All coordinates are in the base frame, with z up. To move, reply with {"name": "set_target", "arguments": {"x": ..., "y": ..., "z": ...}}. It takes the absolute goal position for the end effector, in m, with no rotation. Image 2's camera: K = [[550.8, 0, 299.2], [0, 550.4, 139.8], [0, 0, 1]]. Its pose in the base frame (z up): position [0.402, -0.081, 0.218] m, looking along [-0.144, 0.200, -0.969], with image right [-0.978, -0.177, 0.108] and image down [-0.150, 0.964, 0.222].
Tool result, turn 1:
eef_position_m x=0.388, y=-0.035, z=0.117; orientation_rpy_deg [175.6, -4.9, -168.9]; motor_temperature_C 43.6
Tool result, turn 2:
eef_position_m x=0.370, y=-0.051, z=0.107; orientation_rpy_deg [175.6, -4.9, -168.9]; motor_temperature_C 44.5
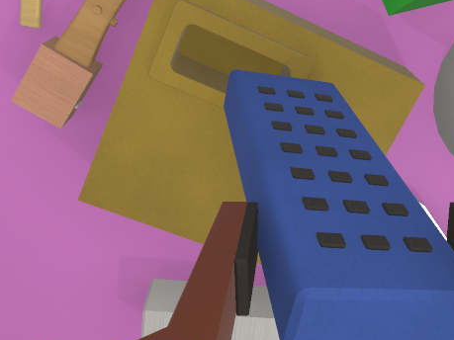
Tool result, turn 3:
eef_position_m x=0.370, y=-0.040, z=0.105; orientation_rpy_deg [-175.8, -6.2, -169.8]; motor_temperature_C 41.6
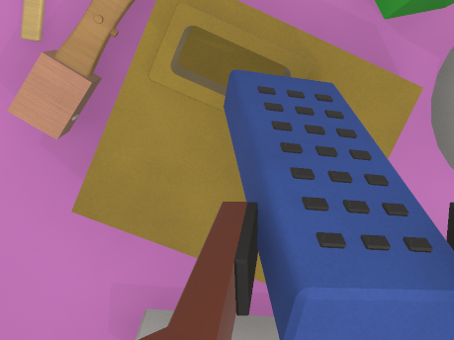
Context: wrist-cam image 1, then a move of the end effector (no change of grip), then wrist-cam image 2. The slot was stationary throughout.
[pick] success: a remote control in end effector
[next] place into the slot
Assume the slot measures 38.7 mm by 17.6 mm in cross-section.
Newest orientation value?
[-175.8, -6.2, -169.8]
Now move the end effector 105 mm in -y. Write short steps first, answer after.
Now at x=0.370, y=-0.040, z=0.105
Move by x=0.000, y=-0.105, z=0.000
x: 0.370 + 0.000 = 0.370
y: -0.040 - 0.105 = -0.145
z: 0.105 + 0.000 = 0.105
=> {"name": "set_target", "arguments": {"x": 0.370, "y": -0.145, "z": 0.105}}
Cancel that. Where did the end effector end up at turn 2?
x=0.370, y=-0.051, z=0.107
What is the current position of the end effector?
x=0.370, y=-0.040, z=0.105
